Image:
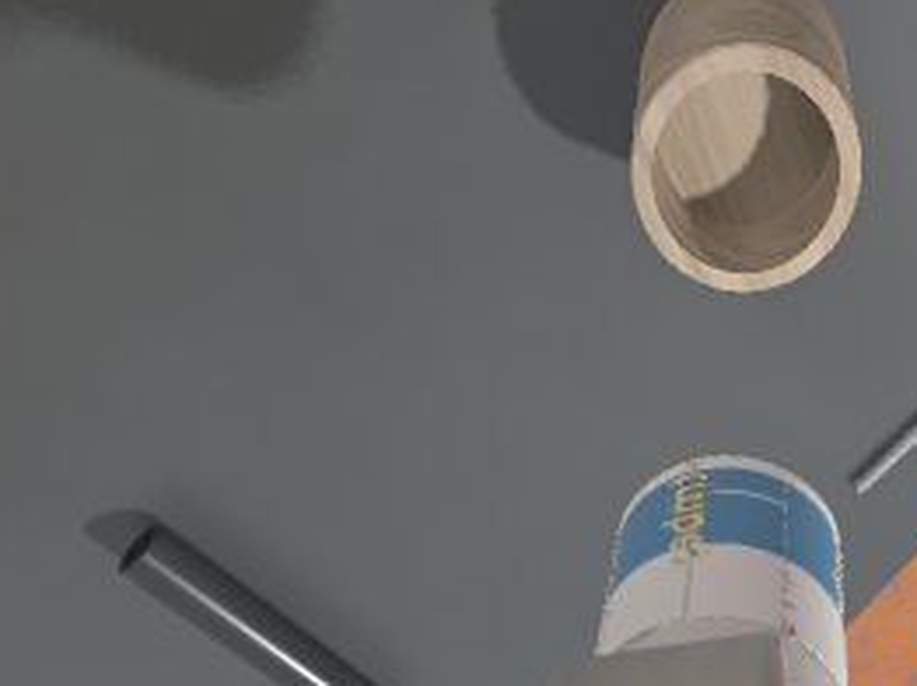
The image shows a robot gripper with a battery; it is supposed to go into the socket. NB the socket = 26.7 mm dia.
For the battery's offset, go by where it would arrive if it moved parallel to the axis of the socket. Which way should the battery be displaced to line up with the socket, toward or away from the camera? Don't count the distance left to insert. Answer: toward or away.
toward
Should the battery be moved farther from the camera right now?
No
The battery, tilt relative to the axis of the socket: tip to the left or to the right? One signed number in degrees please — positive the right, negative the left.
2.5
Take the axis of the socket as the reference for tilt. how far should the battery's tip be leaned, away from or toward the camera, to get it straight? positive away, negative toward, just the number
-5.0°
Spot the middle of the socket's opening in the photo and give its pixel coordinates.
[745, 179]
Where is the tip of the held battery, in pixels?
[728, 556]
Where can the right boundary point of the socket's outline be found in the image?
[840, 176]
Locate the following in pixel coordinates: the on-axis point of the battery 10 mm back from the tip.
[724, 609]
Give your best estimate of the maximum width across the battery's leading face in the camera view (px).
223
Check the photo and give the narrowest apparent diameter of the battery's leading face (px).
188
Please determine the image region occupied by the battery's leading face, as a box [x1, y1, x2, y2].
[617, 454, 840, 643]
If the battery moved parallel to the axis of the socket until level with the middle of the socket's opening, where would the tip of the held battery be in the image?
[726, 272]
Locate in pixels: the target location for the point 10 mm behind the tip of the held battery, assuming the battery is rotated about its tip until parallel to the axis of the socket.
[728, 615]
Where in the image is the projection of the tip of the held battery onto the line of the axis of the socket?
[754, 457]
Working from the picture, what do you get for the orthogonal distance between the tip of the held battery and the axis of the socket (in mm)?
13.5
